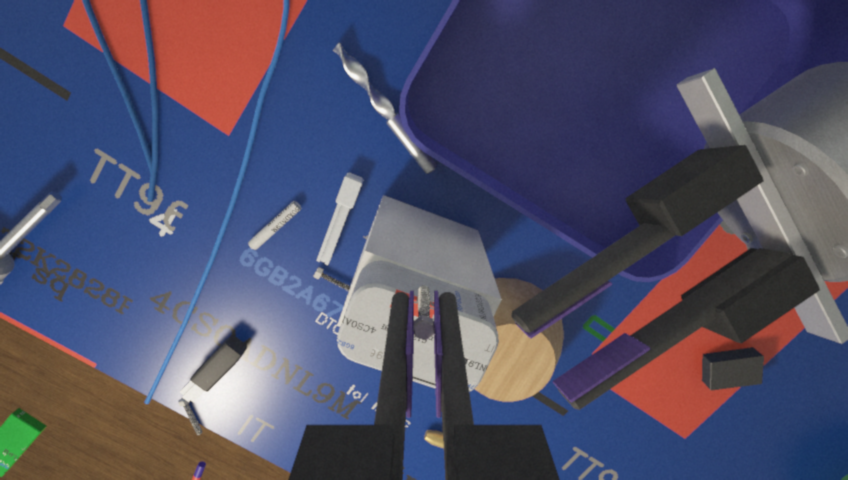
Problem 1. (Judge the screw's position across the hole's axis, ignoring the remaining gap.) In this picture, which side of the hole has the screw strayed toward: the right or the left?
It has strayed toward the left.

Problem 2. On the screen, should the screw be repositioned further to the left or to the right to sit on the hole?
It should be repositioned further to the right.

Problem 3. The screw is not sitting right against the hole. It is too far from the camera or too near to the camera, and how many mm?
Too near to the camera, by 35 mm.
